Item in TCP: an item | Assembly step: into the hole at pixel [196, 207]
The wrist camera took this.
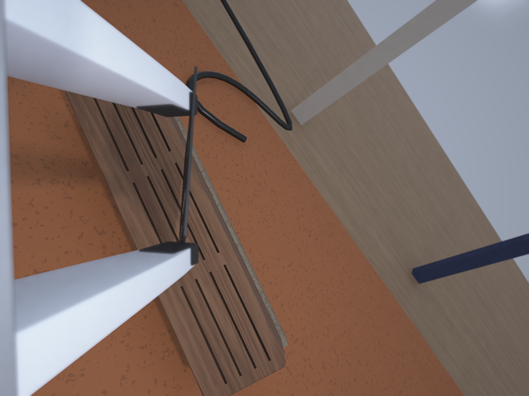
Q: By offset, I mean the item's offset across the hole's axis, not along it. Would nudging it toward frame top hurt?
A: No

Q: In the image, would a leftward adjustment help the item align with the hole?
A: No

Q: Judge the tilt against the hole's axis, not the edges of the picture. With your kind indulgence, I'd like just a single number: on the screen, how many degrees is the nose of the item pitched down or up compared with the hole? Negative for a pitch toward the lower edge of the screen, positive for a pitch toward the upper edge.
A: -8°

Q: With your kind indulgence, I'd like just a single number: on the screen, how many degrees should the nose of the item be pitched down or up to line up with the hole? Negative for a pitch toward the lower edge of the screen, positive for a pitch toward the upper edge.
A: +8°

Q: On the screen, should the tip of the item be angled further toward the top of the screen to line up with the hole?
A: Yes

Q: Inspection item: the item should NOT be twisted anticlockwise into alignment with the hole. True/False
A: False

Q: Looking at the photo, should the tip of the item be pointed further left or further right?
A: It should be pointed further right.

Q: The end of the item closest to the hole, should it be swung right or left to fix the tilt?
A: It should be swung right.
